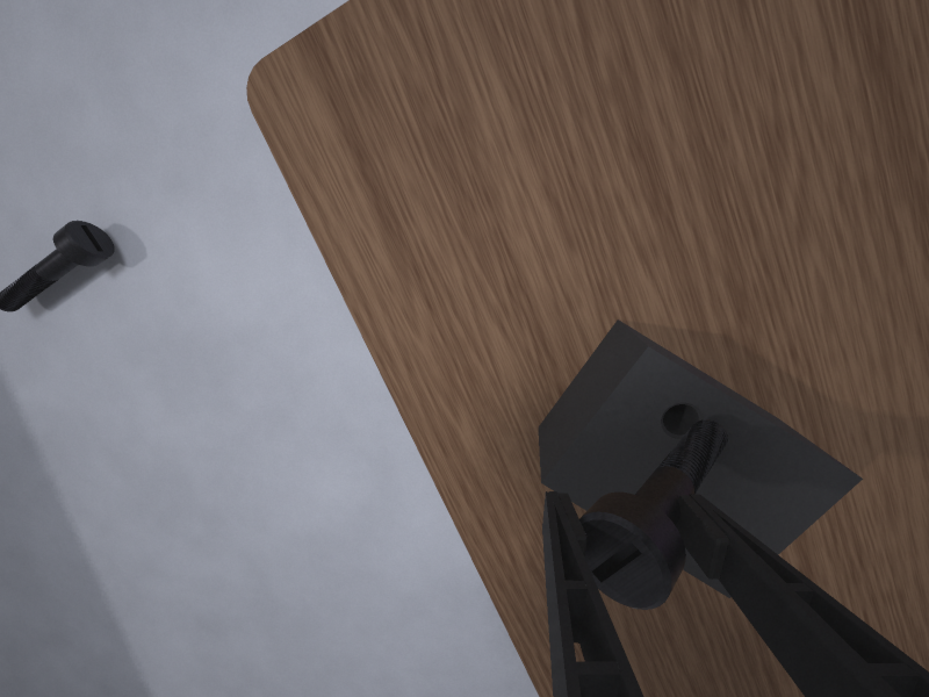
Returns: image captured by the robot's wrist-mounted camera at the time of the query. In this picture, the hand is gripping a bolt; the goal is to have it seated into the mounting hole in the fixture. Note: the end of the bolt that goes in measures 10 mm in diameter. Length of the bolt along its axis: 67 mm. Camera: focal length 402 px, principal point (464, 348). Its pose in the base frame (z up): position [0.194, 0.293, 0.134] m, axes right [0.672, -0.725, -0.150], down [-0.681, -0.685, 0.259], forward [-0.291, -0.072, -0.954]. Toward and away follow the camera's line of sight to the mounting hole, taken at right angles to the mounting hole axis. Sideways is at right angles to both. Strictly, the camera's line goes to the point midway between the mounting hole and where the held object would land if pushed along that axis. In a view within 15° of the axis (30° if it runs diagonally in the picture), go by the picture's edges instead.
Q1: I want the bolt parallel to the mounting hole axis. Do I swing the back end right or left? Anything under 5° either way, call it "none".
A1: Right
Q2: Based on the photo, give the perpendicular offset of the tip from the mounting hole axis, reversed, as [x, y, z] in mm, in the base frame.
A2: [-3.2, 4.3, 0.0]
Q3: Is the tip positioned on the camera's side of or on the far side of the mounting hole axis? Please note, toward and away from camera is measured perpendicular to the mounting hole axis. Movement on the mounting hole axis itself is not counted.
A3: Far side
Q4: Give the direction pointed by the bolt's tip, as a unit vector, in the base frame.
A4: [0.40, -0.40, -0.82]
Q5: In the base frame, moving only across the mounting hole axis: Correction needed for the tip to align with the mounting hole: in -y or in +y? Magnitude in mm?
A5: 4.3 mm +y
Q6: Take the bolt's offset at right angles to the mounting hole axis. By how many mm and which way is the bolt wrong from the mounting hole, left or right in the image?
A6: 3.4 mm right
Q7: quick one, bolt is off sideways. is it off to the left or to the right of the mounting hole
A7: to the right
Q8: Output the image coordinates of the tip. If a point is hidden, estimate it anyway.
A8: (709, 434)
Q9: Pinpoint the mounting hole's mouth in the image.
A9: (682, 421)
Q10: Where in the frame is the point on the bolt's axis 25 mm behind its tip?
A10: (684, 469)
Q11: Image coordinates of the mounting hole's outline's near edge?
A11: (671, 409)
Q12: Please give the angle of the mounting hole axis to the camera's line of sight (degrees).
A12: 31
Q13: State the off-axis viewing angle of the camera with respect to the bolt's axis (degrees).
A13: 26
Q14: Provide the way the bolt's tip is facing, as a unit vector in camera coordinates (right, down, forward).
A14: [0.69, -0.21, 0.70]
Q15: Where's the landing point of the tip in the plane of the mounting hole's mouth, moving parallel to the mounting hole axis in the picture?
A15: (699, 423)
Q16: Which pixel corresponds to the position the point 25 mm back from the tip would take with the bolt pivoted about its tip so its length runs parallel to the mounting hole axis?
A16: (753, 482)
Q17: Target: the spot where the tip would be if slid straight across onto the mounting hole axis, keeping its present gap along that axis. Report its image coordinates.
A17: (690, 431)
